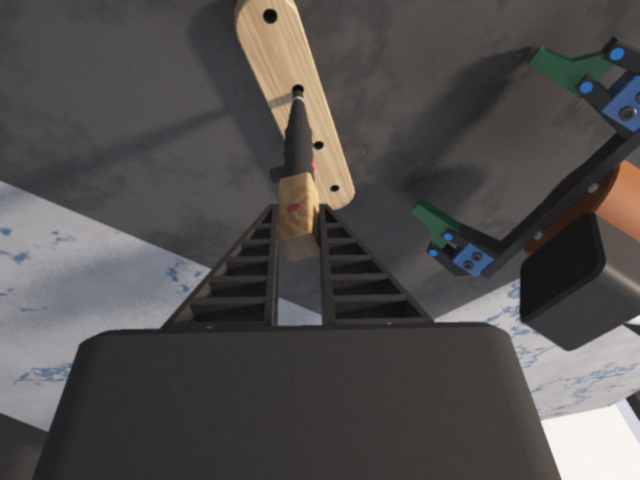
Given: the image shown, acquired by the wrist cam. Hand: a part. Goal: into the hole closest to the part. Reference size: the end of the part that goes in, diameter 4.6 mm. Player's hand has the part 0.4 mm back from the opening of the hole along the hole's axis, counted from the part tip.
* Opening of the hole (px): (297, 90)
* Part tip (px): (297, 95)
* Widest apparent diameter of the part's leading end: 11 px
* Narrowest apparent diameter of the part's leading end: 10 px
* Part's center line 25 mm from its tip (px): (298, 130)
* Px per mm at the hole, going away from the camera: 2.1
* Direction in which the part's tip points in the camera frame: [-0.04, -0.78, 0.63]
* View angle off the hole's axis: 32°
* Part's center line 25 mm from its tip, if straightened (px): (306, 130)
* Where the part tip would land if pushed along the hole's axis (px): (297, 94)
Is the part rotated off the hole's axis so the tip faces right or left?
Right
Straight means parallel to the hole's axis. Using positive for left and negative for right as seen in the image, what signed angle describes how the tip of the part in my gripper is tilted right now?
-7°
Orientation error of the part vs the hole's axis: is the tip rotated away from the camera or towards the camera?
Away
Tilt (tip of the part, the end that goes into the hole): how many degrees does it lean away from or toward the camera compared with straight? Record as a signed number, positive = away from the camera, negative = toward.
2°
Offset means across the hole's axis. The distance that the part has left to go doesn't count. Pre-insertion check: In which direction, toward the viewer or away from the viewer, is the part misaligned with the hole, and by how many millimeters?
Away from the viewer, 2.0 mm
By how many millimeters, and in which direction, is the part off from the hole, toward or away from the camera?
2.0 mm away from the camera
